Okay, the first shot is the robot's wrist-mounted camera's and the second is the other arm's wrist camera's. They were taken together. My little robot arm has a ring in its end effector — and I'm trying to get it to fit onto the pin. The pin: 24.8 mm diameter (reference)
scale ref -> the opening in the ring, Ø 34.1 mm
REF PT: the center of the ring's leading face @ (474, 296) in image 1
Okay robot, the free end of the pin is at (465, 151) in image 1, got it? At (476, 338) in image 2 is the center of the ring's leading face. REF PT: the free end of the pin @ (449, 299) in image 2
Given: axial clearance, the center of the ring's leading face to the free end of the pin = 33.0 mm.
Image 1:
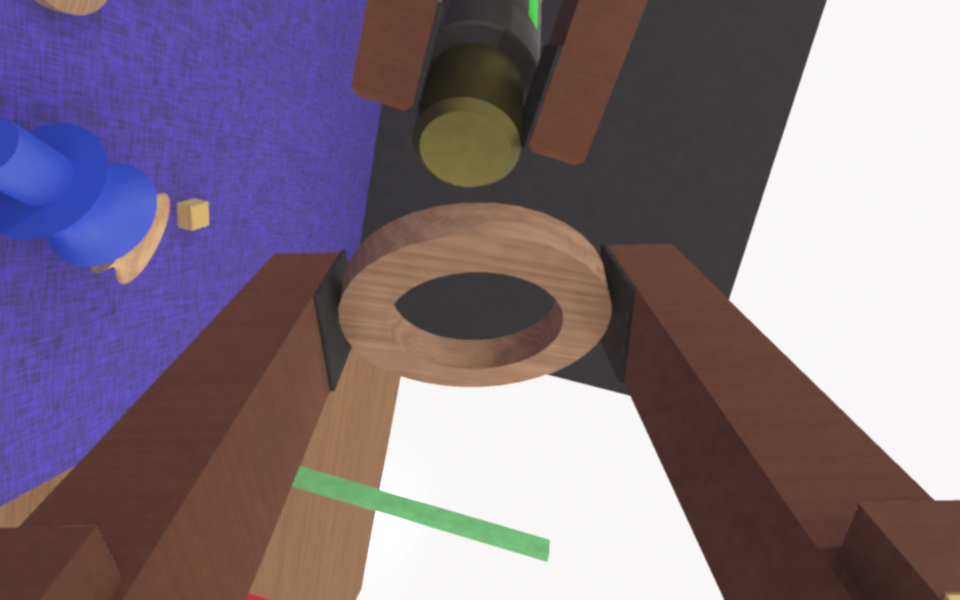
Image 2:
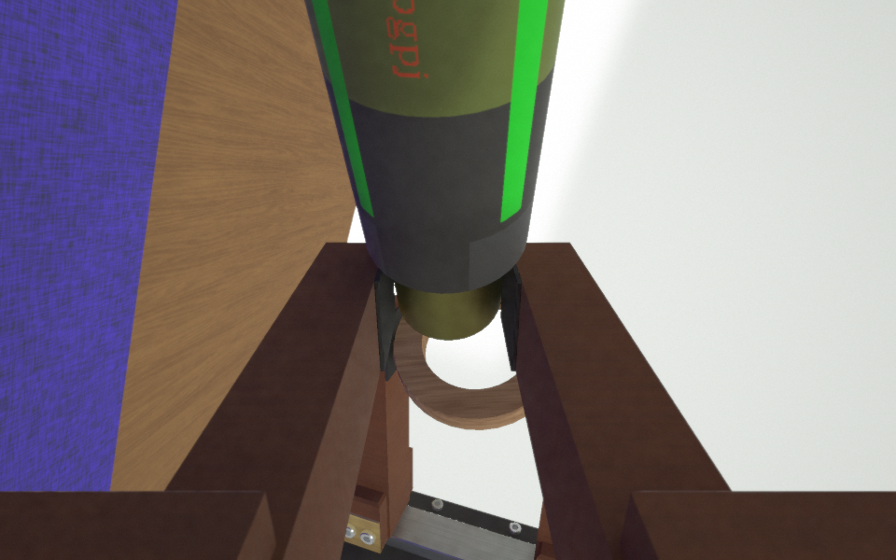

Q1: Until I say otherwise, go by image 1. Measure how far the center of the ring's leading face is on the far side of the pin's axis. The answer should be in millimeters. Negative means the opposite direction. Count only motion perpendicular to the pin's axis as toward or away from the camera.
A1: 9
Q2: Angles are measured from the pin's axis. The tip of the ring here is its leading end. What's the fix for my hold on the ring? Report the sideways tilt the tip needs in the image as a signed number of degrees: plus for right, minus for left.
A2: 6°
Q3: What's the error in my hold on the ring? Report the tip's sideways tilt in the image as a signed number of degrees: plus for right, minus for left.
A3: -6°
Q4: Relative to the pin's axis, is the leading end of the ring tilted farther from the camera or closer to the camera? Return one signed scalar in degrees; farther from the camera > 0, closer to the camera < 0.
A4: 1
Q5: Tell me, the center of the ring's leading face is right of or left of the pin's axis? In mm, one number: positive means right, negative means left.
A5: 6
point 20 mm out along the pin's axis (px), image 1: (456, 215)
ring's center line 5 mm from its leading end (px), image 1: (475, 316)
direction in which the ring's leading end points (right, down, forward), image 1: [-0.03, -0.81, 0.59]
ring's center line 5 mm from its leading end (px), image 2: (477, 346)
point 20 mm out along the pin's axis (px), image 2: (451, 340)
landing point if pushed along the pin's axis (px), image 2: (479, 273)
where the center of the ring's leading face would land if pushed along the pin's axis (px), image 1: (486, 185)
